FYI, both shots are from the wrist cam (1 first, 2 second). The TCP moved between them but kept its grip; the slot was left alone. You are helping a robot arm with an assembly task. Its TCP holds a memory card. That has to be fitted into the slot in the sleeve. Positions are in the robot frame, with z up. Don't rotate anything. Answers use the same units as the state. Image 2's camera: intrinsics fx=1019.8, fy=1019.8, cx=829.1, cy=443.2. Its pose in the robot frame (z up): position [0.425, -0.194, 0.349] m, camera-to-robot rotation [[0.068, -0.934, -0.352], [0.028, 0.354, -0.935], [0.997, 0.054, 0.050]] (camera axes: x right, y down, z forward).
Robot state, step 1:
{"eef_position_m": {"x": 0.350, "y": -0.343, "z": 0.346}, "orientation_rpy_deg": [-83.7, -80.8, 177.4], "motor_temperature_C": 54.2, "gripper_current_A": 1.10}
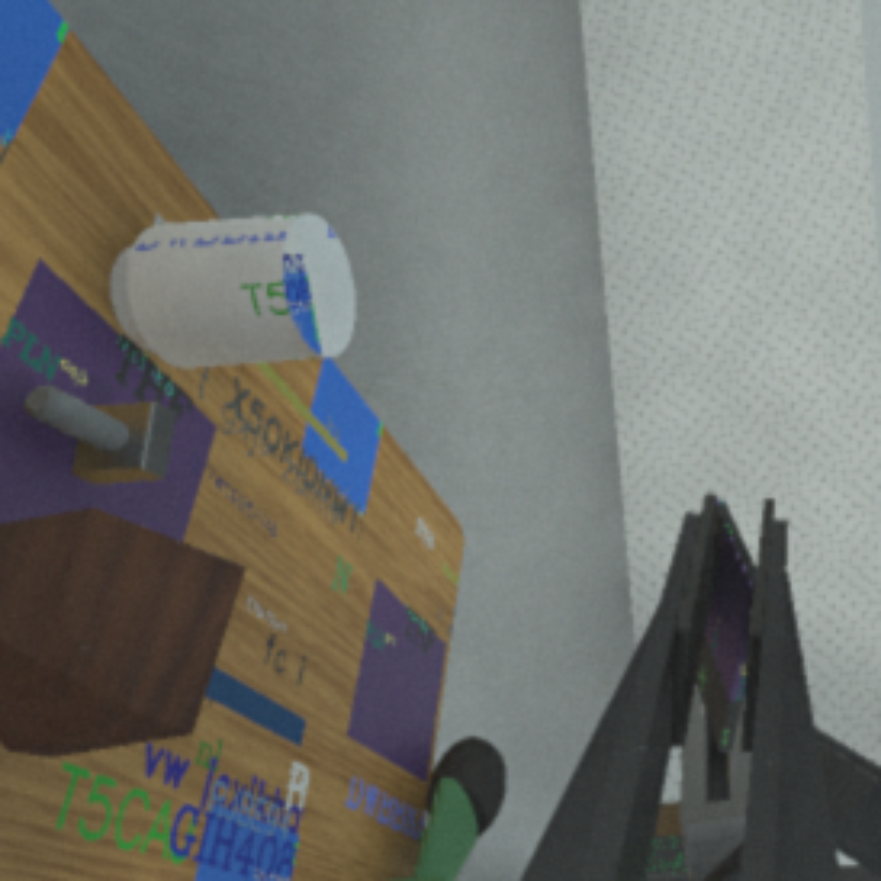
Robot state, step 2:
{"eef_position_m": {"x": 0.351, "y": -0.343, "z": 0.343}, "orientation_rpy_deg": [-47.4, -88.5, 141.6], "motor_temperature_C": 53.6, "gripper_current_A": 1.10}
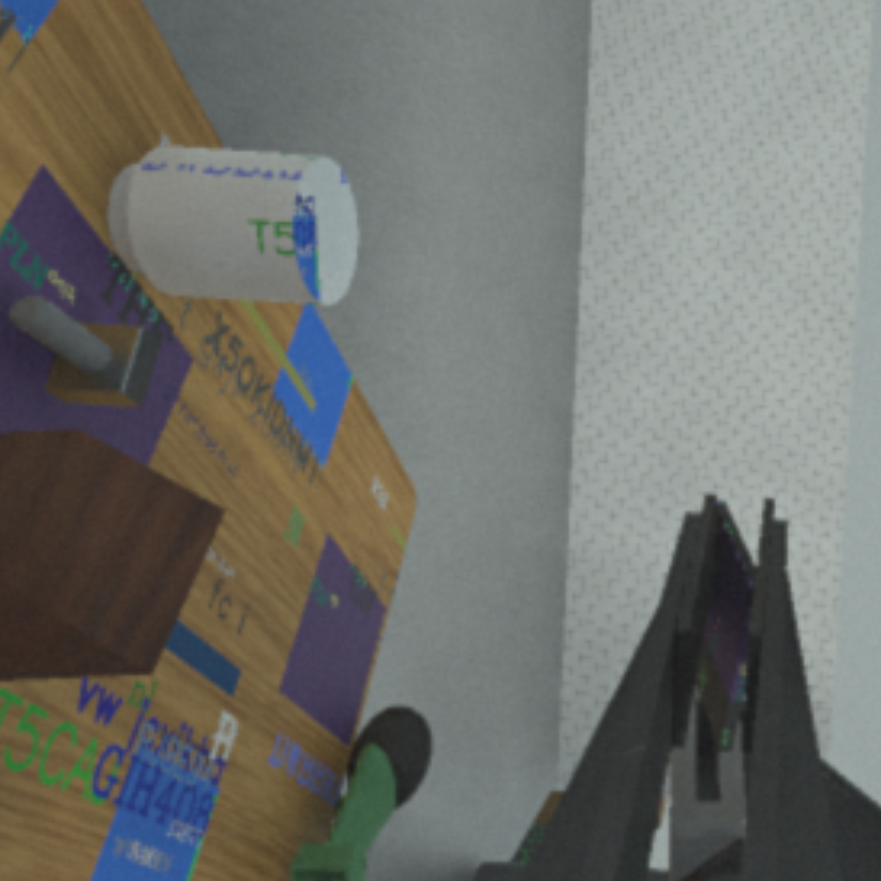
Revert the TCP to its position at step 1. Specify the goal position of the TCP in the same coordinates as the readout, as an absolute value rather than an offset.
{"x": 0.350, "y": -0.343, "z": 0.346}
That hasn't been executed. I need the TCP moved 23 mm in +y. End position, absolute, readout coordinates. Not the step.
{"x": 0.351, "y": -0.320, "z": 0.343}
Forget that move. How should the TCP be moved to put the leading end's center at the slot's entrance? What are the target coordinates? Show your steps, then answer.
Now at {"x": 0.351, "y": -0.343, "z": 0.343}
Move by {"x": -0.011, "y": -0.003, "z": 0.000}
x: 0.351 - 0.011 = 0.340
y: -0.343 - 0.003 = -0.346
z: 0.343 + 0.000 = 0.343
Answer: {"x": 0.340, "y": -0.346, "z": 0.343}
